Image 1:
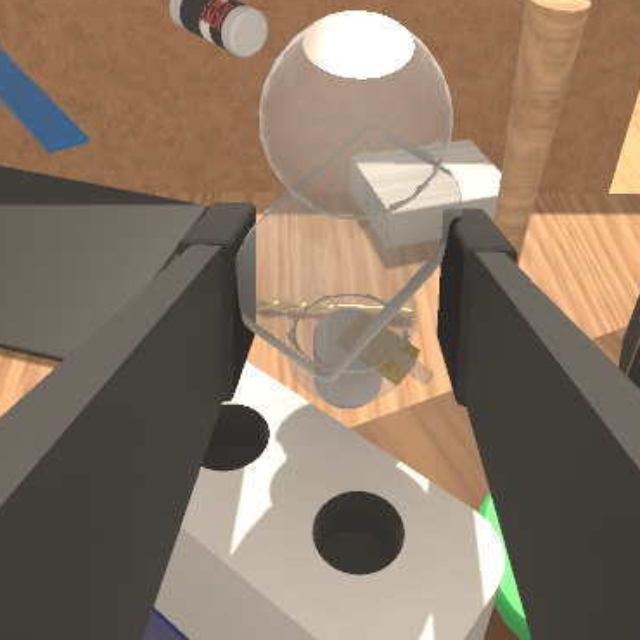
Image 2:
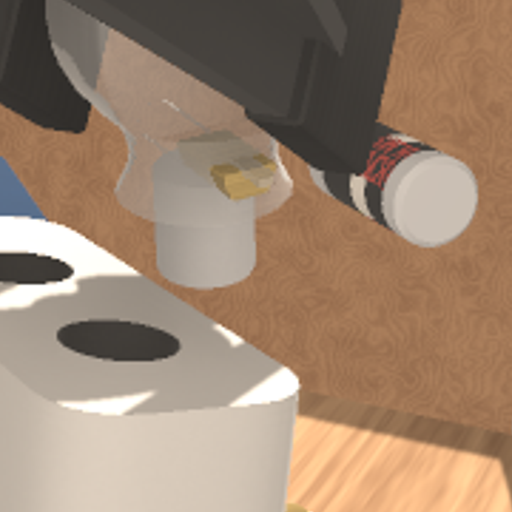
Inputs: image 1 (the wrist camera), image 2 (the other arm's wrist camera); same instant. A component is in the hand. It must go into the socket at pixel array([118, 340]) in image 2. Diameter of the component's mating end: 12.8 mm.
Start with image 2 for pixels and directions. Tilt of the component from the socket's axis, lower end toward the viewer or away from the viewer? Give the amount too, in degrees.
12° away
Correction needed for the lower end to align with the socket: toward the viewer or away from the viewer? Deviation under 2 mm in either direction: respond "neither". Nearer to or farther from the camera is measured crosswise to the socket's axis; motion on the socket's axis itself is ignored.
toward
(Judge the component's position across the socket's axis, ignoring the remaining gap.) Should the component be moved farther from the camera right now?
No
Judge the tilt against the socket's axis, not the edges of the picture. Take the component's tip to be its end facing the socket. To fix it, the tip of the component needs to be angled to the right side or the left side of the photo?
It needs to be angled to the left side.
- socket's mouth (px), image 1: [358, 530]
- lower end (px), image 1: [348, 379]
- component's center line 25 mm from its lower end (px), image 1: [350, 303]
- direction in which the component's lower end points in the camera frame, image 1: [-0.05, 0.65, 0.76]
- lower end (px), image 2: [206, 266]
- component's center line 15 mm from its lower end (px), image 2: [202, 161]
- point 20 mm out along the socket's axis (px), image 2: [133, 173]
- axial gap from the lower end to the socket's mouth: 2 mm
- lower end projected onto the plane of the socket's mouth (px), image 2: [204, 277]
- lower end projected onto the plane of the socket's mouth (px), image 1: [347, 385]
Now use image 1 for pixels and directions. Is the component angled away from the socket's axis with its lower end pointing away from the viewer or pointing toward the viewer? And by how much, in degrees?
14° away
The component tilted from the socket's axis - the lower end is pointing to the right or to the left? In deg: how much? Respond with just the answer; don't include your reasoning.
1° right
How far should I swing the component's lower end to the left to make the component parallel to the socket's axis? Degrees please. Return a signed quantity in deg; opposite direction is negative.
1
